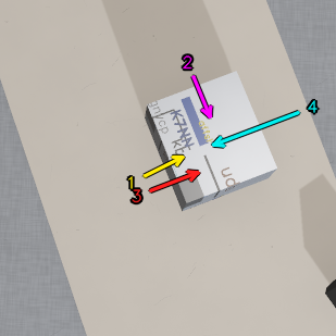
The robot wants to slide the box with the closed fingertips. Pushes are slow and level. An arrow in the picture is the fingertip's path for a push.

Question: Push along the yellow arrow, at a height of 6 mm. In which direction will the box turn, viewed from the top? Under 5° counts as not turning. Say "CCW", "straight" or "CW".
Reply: straight

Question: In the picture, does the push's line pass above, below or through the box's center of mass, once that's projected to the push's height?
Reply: Through it

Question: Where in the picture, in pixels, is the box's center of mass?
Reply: (208, 142)

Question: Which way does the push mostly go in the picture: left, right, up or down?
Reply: right

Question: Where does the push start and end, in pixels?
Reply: From (144, 175) to (182, 157)
